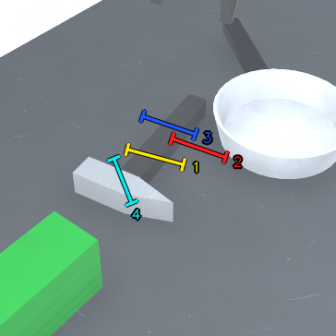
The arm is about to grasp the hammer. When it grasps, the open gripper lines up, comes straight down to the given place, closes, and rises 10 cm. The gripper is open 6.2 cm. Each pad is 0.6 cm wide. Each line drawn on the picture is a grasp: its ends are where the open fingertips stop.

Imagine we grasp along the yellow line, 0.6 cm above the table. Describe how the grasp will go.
It swings in the fingers, since they grip too far from its center of mass.
